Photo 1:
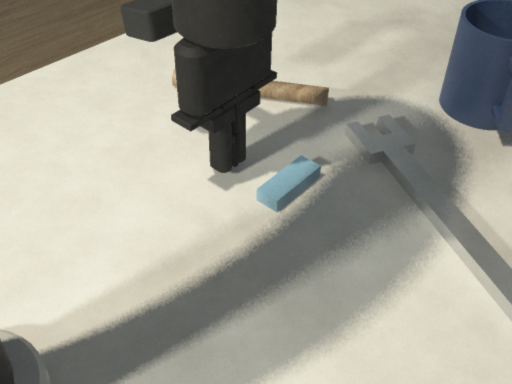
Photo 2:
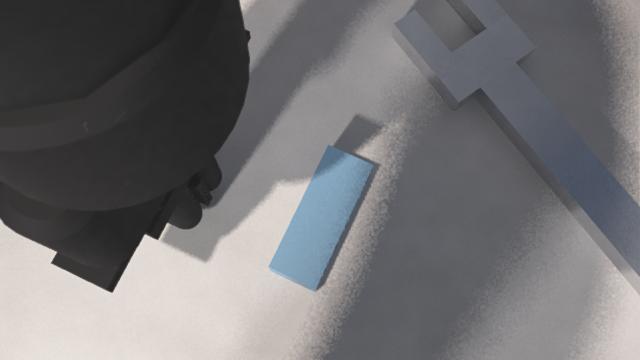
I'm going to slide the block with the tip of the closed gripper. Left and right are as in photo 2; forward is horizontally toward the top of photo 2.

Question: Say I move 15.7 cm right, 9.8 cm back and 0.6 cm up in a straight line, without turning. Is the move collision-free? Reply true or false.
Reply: false
